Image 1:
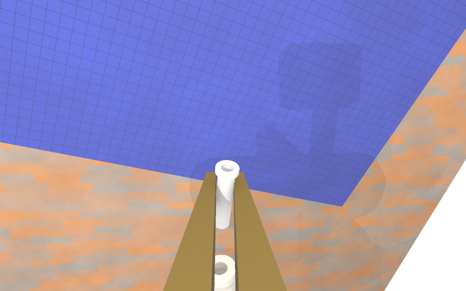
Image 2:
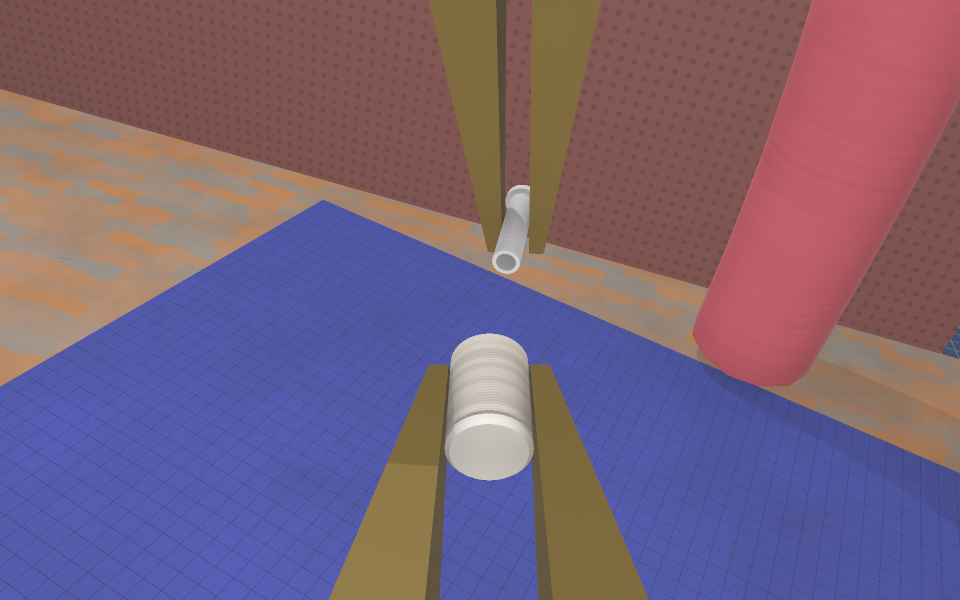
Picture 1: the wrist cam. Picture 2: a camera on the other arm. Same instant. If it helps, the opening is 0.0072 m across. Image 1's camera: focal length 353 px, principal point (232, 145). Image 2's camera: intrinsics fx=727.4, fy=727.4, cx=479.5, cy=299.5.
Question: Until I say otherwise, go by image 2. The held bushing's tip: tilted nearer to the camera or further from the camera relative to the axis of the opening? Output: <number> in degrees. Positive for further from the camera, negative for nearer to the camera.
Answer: 3

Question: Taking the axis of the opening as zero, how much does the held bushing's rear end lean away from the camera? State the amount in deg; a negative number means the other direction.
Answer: -3

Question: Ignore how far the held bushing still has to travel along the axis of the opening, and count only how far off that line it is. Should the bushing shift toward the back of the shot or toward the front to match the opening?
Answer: Toward the back

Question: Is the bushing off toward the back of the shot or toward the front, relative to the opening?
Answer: Toward the front

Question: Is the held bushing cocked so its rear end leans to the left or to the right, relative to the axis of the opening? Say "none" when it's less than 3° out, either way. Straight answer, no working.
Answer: Right

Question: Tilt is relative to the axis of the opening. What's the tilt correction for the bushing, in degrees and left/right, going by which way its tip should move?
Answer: 10° right
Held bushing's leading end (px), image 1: (221, 222)
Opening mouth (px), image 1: (219, 267)
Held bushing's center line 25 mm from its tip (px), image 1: (226, 176)
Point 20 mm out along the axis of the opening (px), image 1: (215, 237)
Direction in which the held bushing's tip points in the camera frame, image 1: [-0.10, 0.81, 0.58]
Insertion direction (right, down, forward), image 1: [0.08, 0.84, 0.54]
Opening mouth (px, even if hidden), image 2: (489, 363)
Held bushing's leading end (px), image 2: (505, 262)
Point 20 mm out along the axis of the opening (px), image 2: (489, 305)
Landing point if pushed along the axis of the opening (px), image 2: (508, 349)
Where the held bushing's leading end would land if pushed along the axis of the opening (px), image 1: (227, 273)

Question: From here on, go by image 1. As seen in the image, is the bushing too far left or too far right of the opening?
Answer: Too far right

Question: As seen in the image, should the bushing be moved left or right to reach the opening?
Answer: Left

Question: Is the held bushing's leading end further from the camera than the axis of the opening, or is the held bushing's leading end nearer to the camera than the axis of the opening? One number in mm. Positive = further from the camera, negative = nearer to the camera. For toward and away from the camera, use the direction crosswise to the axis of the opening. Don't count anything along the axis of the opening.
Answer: -4

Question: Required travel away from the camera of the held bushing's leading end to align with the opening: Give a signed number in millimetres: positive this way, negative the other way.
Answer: 4
